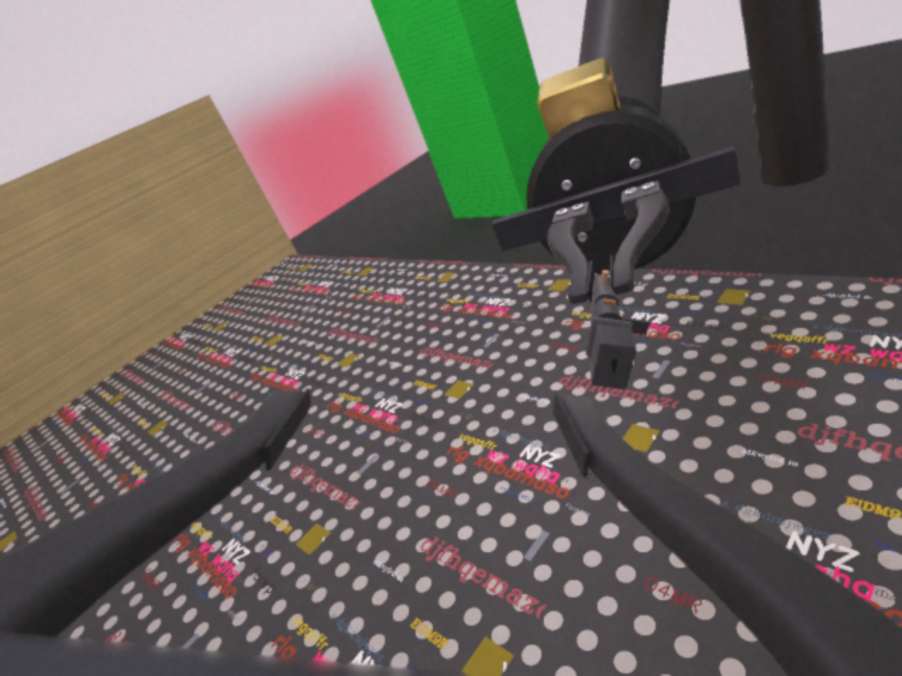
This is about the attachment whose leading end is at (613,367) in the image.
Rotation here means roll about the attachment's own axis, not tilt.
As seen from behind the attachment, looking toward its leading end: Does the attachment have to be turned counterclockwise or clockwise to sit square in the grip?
clockwise

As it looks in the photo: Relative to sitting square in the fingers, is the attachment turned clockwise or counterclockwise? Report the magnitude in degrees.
clockwise, 26 deg

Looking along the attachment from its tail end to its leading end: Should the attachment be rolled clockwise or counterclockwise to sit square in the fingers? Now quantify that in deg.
clockwise, 26 deg
